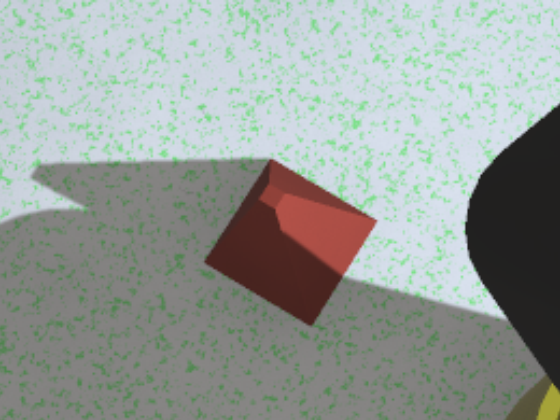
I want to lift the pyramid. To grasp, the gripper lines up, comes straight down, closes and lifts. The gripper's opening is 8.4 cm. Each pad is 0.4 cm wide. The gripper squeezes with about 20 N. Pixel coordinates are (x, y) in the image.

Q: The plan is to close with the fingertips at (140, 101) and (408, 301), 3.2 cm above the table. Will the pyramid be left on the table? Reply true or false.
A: false
